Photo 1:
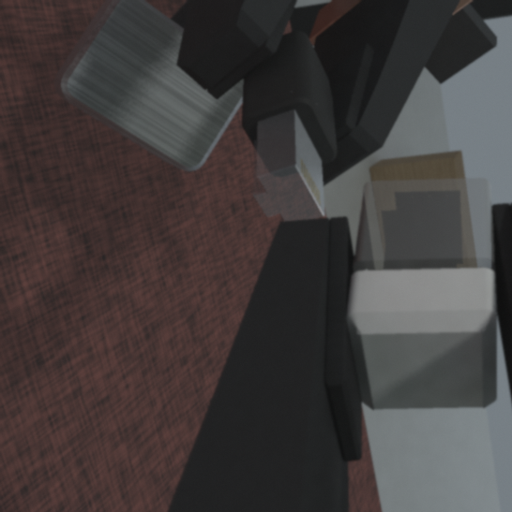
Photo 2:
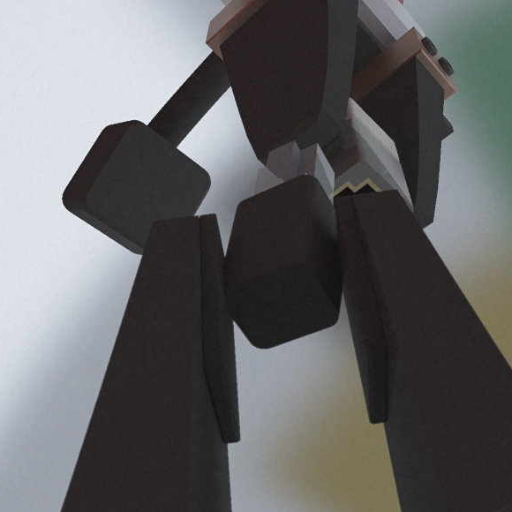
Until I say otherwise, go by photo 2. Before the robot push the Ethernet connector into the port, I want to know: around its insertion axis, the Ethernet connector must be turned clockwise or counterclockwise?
Counterclockwise
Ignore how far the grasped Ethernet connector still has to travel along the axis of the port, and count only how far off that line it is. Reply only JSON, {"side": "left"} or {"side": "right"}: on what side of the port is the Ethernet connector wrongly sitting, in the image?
{"side": "left"}
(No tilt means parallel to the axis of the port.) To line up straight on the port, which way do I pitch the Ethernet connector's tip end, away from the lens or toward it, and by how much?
Toward the lens, 6°
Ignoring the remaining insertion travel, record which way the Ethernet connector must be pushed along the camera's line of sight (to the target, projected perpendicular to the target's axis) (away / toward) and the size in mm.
Away, 20.7 mm
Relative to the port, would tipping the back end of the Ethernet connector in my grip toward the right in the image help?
Yes
